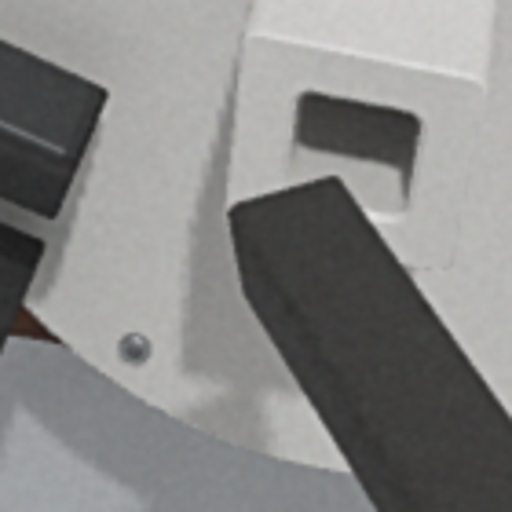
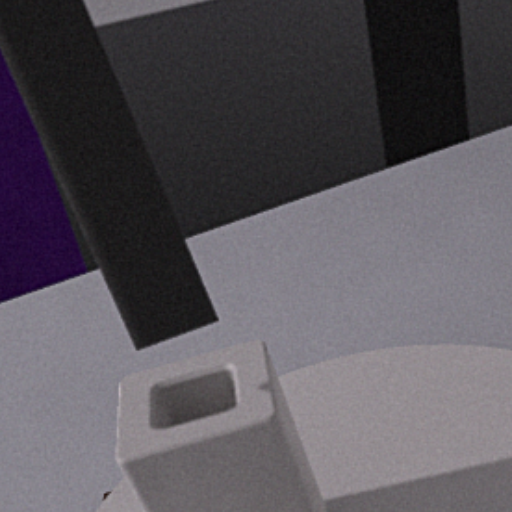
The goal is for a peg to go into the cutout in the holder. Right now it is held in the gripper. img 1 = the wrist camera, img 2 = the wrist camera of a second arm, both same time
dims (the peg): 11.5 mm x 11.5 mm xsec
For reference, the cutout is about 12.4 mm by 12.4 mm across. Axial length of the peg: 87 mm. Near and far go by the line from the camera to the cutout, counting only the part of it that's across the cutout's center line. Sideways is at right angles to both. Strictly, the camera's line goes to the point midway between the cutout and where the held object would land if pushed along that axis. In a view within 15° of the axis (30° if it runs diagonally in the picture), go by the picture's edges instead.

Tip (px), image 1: (292, 238)
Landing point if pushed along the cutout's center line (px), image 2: (208, 407)
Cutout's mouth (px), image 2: (194, 395)
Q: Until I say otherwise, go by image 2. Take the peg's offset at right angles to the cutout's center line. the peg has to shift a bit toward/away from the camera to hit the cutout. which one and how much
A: away, 4.6 mm
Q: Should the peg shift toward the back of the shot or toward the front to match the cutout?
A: Toward the back
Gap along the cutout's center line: 12.6 mm
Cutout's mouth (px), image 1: (352, 159)
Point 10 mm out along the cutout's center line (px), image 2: (169, 340)
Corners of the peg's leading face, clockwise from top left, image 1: (225, 205), (341, 172), (355, 270), (244, 303)
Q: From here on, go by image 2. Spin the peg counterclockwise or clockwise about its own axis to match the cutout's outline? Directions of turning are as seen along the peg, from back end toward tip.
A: Clockwise
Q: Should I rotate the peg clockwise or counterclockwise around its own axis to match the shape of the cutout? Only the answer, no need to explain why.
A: Clockwise
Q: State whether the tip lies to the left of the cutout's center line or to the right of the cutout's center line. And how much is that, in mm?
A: Right, 1.2 mm
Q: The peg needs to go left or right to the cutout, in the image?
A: Left
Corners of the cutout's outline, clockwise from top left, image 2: (153, 385), (231, 363), (236, 406), (154, 429)
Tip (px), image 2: (177, 336)
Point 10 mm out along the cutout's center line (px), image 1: (342, 215)
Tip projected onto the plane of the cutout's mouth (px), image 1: (307, 167)
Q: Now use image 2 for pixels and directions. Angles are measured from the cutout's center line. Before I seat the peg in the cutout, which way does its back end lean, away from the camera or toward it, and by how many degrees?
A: Away from the camera, by 27 degrees.
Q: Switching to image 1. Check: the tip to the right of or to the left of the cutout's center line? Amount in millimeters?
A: Left, 4.2 mm
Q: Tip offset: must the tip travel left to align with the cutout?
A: No
